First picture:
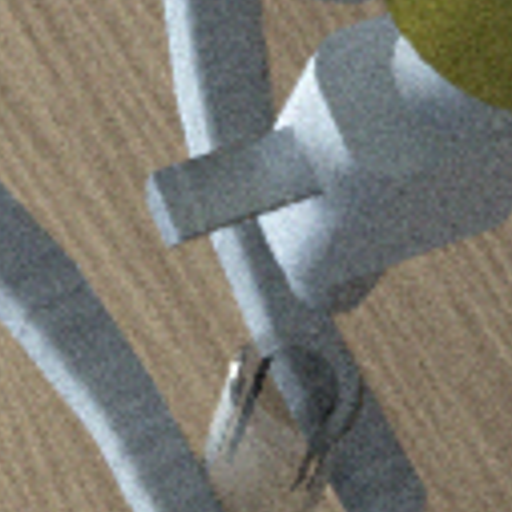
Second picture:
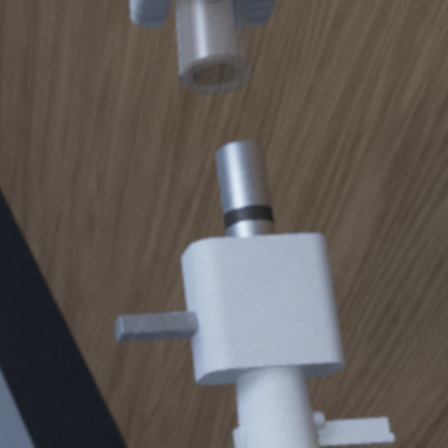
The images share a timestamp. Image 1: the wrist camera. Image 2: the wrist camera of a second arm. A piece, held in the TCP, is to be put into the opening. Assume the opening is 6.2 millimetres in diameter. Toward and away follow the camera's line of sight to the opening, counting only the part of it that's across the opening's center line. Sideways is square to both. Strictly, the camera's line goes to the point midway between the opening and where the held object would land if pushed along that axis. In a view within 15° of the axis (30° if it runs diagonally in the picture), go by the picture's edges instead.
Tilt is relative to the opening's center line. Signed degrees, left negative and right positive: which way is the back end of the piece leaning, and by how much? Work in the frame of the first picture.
+6°

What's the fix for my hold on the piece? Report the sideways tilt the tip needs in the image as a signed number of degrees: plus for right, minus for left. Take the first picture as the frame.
6°

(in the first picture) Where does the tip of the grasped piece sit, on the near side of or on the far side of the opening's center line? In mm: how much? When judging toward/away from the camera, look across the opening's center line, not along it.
2.8 mm to the far side

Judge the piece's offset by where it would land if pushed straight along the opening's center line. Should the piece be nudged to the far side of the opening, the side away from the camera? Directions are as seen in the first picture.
No
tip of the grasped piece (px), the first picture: (328, 273)
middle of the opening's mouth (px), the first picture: (297, 387)
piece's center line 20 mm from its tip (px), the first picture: (416, 140)
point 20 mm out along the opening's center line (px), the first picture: (347, 262)
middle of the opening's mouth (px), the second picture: (217, 76)
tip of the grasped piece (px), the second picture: (239, 150)
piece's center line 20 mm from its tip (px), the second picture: (260, 302)
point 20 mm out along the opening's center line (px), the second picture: (227, 215)
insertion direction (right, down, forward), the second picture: [-0.01, -0.95, 0.32]
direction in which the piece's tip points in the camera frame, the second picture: [-0.07, -0.97, 0.25]
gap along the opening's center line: 12.1 mm
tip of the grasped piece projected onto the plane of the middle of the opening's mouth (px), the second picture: (232, 66)
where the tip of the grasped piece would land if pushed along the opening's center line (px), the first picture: (299, 348)

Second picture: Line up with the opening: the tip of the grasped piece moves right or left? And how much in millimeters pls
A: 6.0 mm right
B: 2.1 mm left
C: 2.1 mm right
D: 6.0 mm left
B

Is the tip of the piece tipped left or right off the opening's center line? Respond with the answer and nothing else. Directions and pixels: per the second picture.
left
